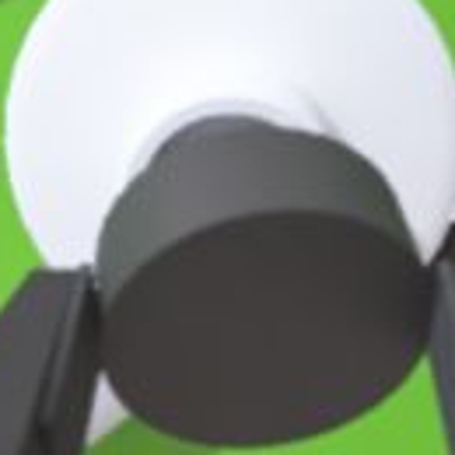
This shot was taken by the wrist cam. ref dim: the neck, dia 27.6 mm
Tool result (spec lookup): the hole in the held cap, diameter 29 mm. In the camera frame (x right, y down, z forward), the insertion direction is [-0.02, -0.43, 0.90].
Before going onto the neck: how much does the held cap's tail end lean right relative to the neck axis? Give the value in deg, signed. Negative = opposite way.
10
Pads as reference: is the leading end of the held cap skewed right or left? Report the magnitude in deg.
Left, 9 degrees
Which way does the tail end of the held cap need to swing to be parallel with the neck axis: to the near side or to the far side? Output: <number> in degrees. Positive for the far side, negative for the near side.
-19
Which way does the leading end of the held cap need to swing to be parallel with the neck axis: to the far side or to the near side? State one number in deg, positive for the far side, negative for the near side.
19
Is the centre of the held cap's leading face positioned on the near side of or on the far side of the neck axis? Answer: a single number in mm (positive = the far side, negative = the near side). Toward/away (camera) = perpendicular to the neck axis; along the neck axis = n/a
-1
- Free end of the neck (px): (233, 207)
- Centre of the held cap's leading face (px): (252, 256)
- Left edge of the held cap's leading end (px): (95, 263)
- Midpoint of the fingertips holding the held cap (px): (266, 310)
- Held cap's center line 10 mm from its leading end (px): (267, 323)
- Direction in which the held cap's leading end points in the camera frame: [-0.17, -0.70, 0.69]
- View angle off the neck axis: 19 degrees
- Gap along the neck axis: 17 mm
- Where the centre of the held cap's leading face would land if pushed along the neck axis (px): (254, 204)
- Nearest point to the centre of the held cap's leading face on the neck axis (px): (228, 259)
